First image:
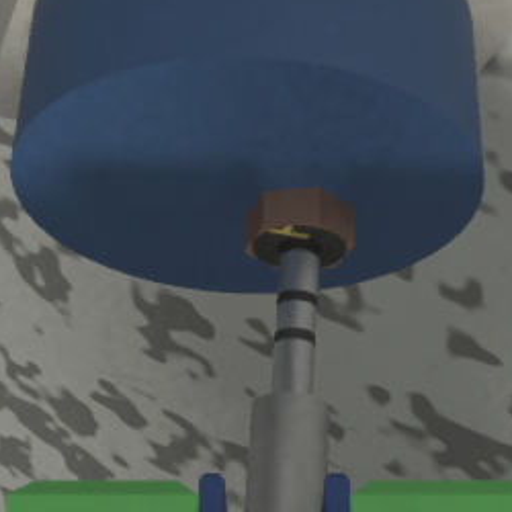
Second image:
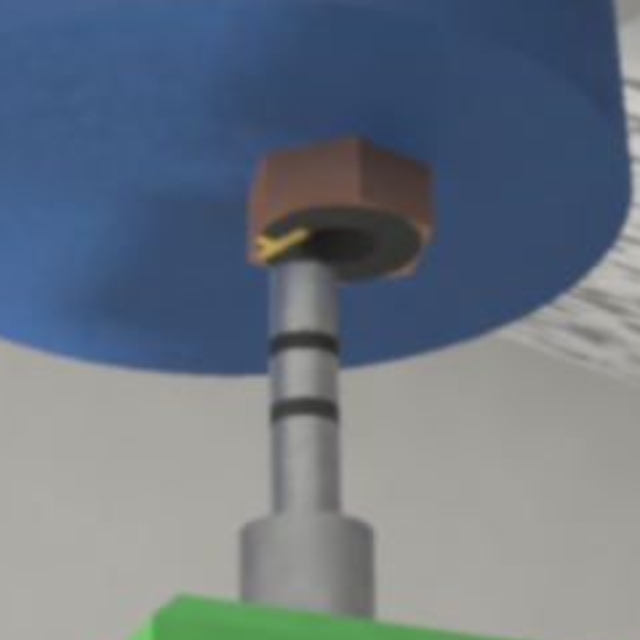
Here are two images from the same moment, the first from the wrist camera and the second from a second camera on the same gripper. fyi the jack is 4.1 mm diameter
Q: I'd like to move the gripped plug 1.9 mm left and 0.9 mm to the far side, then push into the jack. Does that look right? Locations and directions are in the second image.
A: Not yet. That move goes the wrong way. Tilt the gripped plug's tail end 3 degrees to the near side, pivoting on its leading end. Shift the gripped plug 1.9 mm right and 0.9 mm to the far side. Then push it straight in.
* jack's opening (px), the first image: (299, 248)
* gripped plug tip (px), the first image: (299, 254)
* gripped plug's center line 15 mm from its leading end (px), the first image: (290, 418)
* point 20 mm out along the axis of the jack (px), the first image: (296, 465)
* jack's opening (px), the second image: (339, 244)
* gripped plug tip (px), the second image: (302, 267)
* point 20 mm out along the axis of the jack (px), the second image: (348, 623)
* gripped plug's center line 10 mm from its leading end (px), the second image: (305, 454)
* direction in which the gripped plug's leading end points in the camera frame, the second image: [0.00, -0.84, 0.54]
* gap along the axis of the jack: 1.7 mm
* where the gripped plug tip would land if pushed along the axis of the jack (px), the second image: (302, 237)
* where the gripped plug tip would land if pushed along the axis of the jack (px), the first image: (300, 237)
